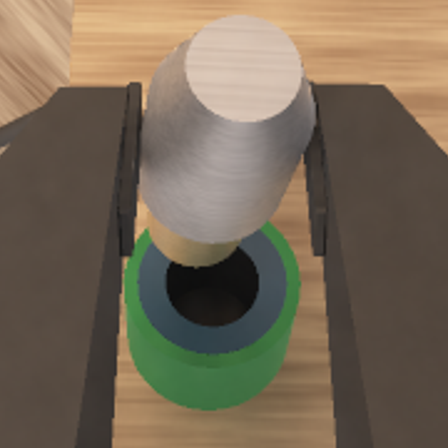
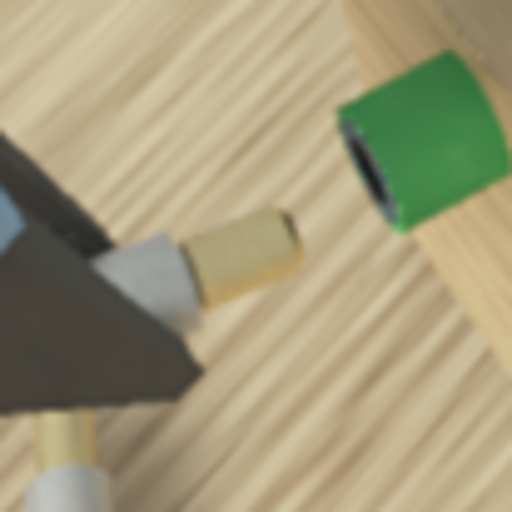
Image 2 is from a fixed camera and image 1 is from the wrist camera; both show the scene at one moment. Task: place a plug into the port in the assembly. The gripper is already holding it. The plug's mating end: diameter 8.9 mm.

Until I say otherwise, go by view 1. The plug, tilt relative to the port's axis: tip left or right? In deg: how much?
left, 5°
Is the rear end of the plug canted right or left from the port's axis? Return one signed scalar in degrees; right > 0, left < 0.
5
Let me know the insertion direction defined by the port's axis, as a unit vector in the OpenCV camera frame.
[-0.02, 0.45, 0.89]
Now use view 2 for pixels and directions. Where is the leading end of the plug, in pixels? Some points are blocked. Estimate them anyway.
(294, 234)
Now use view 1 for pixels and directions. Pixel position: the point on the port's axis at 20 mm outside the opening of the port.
(219, 199)
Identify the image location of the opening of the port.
(212, 282)
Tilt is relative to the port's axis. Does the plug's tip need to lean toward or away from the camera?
It needs to lean toward the camera.
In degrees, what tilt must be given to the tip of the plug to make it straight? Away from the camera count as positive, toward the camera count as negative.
-4°
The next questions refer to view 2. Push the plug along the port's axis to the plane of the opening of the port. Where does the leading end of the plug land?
(378, 189)
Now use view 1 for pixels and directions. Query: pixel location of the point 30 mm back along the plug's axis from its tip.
(236, 92)
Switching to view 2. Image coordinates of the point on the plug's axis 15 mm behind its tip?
(174, 283)
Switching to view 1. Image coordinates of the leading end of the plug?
(194, 224)
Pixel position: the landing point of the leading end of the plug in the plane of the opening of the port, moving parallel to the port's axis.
(192, 268)
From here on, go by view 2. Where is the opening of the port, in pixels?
(369, 171)
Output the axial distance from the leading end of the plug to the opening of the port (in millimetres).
11.2 mm
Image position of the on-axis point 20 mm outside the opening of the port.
(218, 252)
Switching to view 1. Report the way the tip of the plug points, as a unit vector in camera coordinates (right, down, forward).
[-0.10, 0.38, 0.92]
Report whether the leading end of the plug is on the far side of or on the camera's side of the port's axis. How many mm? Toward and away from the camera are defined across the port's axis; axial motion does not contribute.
far side, 1.3 mm
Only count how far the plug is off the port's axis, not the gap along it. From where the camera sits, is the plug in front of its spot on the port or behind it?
behind
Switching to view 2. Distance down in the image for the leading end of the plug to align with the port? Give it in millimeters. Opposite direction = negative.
-2.4
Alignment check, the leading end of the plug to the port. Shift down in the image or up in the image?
up
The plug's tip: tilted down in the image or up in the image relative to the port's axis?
down
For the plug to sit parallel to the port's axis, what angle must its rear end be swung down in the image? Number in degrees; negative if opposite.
6
